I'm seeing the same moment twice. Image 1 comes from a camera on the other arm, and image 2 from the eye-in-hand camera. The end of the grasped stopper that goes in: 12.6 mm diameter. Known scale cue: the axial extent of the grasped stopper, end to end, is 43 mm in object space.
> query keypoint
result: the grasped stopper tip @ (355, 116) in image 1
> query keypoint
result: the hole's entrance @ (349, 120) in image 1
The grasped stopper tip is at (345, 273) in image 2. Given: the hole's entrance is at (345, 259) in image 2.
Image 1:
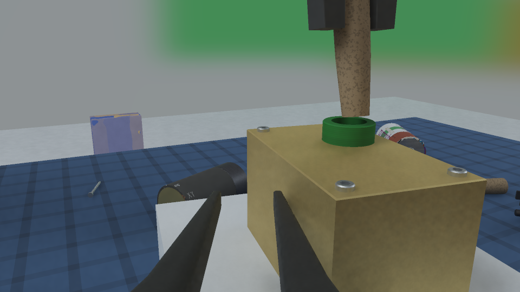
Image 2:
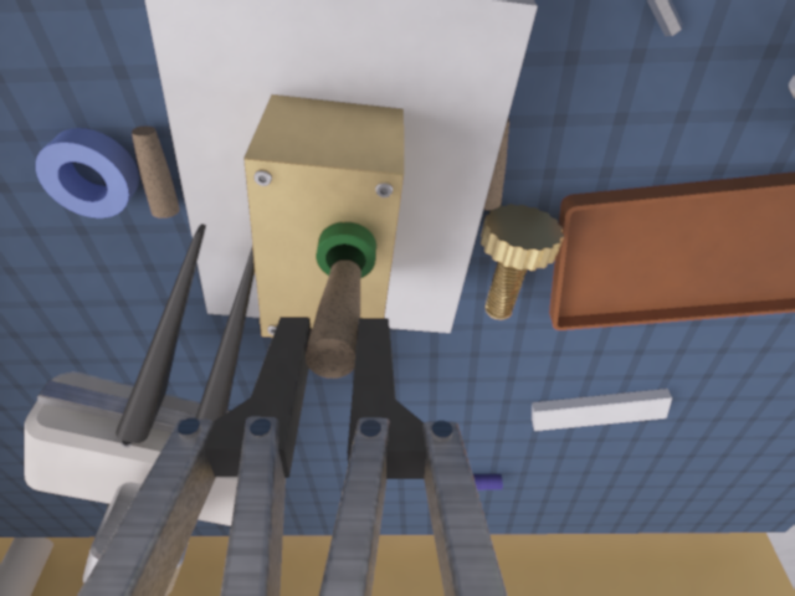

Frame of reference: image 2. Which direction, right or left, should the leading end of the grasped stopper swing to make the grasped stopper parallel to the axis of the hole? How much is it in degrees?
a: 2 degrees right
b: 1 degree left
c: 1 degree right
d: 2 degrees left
d
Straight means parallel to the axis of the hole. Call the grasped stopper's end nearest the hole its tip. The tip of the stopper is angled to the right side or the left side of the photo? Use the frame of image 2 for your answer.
It is angled to the right side.
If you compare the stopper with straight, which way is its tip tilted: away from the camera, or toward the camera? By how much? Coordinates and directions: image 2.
Away from the camera, 10 degrees
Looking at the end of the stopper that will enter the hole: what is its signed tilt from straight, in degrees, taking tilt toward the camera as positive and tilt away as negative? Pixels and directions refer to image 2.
-10°
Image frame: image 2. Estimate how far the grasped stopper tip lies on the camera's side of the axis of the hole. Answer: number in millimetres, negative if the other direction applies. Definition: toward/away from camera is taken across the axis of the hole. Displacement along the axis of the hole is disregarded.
-3.7
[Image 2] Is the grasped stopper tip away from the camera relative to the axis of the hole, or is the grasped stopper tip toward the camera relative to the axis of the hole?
away
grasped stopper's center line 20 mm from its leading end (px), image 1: (353, 61)
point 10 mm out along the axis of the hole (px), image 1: (350, 94)
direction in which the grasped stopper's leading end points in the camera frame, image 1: [0.07, 0.99, 0.11]
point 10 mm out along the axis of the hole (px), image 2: (343, 280)
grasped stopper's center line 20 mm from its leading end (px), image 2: (339, 308)
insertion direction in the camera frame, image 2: [0.01, -0.69, 0.72]
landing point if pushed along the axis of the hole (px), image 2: (346, 268)
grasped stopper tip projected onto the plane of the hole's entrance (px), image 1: (355, 122)
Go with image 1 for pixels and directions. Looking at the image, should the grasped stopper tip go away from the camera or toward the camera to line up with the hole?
away
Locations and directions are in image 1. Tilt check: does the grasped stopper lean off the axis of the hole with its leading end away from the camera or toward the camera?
toward
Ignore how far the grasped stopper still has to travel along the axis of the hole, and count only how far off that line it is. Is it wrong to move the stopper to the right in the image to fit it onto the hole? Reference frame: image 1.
Yes
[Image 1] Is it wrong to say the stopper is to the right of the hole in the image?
No
